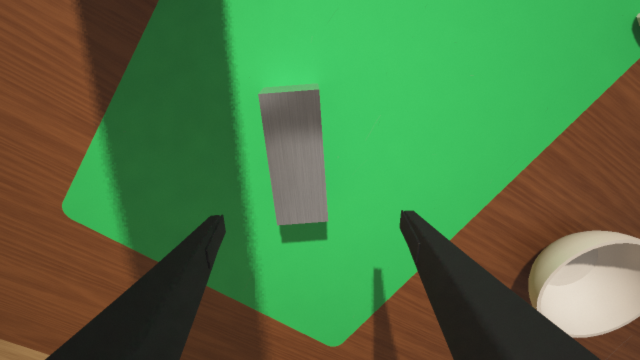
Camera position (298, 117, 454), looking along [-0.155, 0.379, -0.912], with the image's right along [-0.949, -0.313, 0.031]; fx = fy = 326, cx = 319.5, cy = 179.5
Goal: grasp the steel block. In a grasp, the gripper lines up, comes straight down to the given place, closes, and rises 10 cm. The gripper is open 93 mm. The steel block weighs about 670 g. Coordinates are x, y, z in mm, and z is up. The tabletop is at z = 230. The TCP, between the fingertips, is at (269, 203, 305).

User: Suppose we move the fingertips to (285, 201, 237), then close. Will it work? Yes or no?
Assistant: Yes

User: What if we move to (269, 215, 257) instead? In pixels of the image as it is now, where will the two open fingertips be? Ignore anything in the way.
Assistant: (237, 201) and (375, 197)

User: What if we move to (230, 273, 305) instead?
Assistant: (263, 329) and (411, 324)

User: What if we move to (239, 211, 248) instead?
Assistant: (283, 201) and (413, 198)

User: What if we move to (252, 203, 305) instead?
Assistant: (256, 231) and (428, 226)
